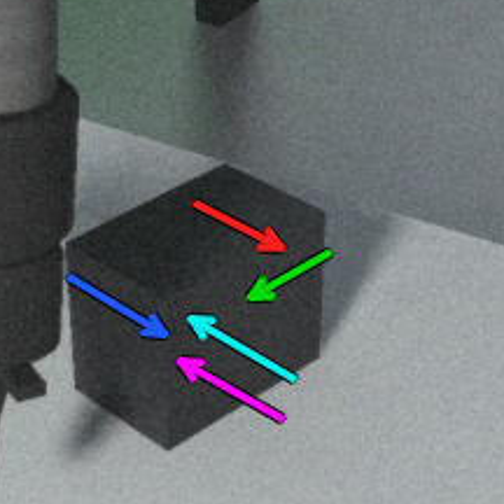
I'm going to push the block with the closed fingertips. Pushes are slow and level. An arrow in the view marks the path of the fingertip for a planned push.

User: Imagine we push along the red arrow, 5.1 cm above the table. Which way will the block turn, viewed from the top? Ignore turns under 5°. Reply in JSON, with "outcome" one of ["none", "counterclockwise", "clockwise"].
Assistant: {"outcome": "clockwise"}
